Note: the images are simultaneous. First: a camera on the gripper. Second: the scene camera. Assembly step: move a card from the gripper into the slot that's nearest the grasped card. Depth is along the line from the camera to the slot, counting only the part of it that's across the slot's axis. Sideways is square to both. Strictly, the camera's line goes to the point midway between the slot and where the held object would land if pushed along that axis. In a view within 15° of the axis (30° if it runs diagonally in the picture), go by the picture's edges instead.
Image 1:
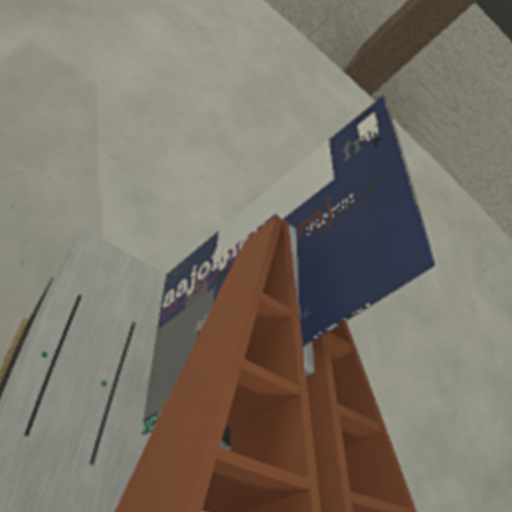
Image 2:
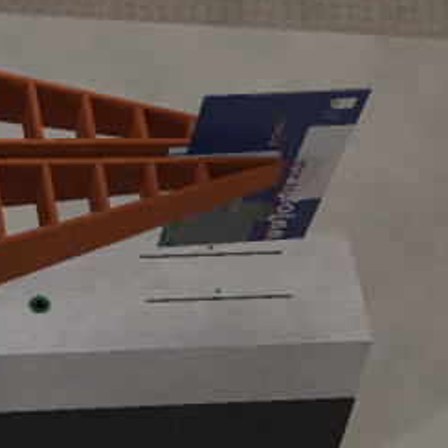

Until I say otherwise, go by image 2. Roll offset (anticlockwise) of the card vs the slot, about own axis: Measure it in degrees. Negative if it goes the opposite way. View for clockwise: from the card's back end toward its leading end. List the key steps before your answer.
Across its leading end, its midline runs from (160, 246) to (299, 237)
Matched to the slot, that would run from (159, 241) to (300, 242)
So it's rolled about 5° anticlockwise
Answer: 5
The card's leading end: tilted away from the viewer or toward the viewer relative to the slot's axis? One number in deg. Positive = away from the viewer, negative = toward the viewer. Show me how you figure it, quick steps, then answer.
If it were straight, the card would be seen about 41° from end-on
It's seen about 35° from end-on
Its back end leans 41 - 35 = 6° toward the viewer, so its leading end points away from the viewer
Answer: 6
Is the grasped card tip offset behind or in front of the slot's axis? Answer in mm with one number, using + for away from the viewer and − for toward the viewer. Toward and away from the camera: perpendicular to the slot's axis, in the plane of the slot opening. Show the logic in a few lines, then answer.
Image 2: leading end at (230, 242), slot at (219, 298)
Image 1: leading end at (155, 347), slot at (113, 388)
Let g be the gap along the axis, d the offset away from image 2's camera, and s the offset to the right in image 2
s ≈ 0.2 mm
In image 2 it looks 20.3 mm out along the axis: 0.63 g + 0.78 d = 20.3
In image 1 it looks -0.2 mm across the axis (down is positive): -0.99 d - 0.15 s = -0.2
Solving: g = 32.0 mm, d = 0.2 mm
Answer: 0.2
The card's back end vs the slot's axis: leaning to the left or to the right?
Right
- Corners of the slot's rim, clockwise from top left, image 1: (131, 323), (135, 325), (94, 462), (89, 461)
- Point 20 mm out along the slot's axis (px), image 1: (138, 365)
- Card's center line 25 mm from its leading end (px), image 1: (210, 307)
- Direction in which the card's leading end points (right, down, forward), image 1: [-0.70, 0.54, 0.47]
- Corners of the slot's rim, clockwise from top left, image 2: (148, 299), (288, 294), (289, 297), (148, 302)
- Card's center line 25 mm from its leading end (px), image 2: (246, 202)
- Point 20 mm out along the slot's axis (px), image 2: (225, 264)
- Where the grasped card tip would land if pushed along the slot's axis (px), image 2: (219, 298)
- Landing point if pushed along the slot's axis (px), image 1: (113, 387)
